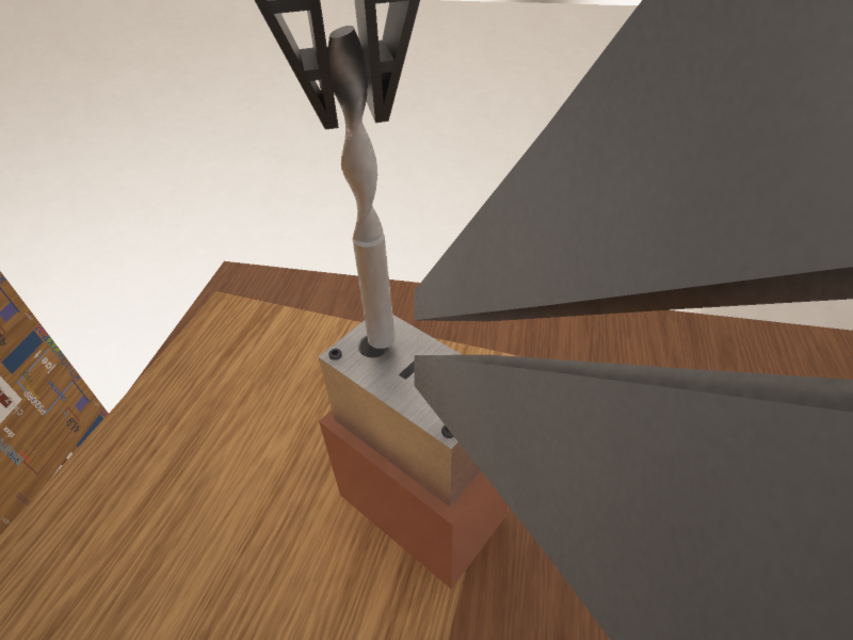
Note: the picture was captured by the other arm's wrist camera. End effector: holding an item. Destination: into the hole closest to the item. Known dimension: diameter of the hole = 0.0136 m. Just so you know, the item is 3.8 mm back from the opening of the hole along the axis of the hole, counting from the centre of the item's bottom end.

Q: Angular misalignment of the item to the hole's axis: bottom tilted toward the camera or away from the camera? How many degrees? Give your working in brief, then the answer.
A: If it were straight, the item would be seen about 43° from end-on
It's seen about 45° from end-on
Its back end leans 45 - 43 = 2° away from the camera, so its bottom points toward the camera
Answer: 2° toward
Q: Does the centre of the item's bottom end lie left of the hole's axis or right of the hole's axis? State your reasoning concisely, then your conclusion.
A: Bottom at (381, 340), hole at (373, 345)
Gap along the axis ≈ 3.8 mm
Pushed straight in, it lands at (382, 346)
Its miss has a component of 8.5 px right
Scale that way ≈ 2.2 px/mm
Offset = 8.5 / 2.2 = 3.9 mm
Answer: right
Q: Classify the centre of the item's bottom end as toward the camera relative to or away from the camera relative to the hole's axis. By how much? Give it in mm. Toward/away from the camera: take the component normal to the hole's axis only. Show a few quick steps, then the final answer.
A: Bottom at (381, 340), hole at (373, 345)
Gap along the axis ≈ 3.8 mm
Pushed straight in, it lands at (382, 346)
Its miss has a component of 1.6 px toward the camera
Scale that way ≈ 1.61 px/mm
Offset = 1.6 / 1.61 = 1.0 mm
Answer: 1.0 mm toward
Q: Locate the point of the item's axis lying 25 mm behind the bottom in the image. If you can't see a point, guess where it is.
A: (376, 298)
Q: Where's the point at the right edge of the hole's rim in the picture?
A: (388, 343)
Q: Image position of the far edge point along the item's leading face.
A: (380, 332)
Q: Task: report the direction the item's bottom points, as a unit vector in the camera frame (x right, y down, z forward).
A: [0.03, 0.72, 0.69]
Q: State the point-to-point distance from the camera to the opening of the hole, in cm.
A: 24.4 cm
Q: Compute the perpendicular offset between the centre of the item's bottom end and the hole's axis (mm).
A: 4.0
